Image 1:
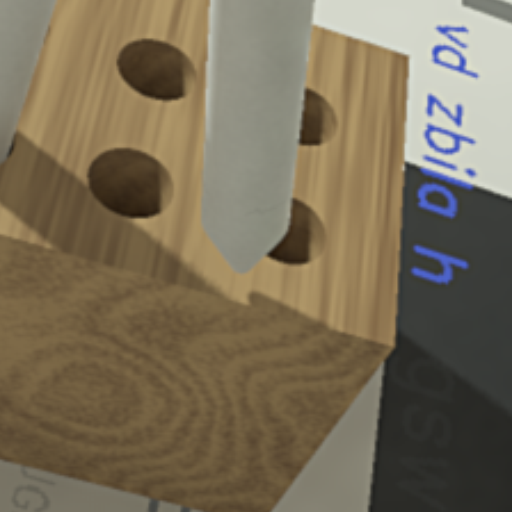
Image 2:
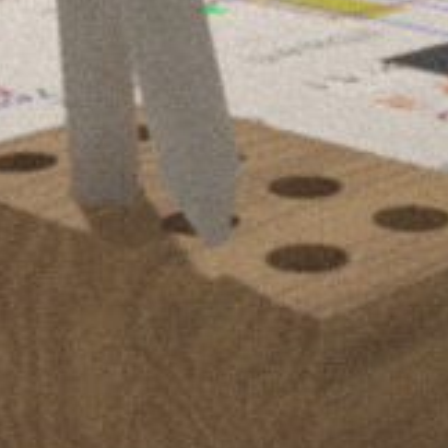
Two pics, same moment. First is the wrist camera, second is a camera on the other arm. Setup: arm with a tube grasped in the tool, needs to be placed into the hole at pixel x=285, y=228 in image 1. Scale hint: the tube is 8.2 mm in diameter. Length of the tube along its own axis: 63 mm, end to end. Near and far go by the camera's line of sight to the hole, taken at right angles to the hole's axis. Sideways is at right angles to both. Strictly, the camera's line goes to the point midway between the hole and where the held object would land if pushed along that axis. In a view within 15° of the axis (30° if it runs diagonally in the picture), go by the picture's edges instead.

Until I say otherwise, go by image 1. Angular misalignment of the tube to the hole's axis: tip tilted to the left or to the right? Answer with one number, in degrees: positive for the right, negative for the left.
14.4

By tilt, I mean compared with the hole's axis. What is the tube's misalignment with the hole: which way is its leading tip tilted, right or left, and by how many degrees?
Right, 14.4 degrees

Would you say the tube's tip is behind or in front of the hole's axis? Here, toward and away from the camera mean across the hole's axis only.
In front

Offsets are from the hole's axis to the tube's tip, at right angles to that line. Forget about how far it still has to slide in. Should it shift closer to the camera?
No

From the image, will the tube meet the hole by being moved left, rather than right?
No
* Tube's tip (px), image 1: (241, 265)
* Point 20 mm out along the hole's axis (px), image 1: (357, 104)
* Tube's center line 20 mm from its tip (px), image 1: (252, 126)
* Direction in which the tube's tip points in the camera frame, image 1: [-0.08, 0.67, 0.74]
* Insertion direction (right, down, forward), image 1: [-0.34, 0.62, 0.71]
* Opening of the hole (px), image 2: (307, 258)
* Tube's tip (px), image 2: (217, 244)
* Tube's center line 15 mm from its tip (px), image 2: (183, 98)
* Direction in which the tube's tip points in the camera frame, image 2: [0.22, 0.94, 0.26]
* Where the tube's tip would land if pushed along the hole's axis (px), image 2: (218, 268)
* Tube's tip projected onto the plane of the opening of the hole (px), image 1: (233, 279)

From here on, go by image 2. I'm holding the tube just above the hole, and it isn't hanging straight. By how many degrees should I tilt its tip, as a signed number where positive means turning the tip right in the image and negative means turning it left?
-11.1°
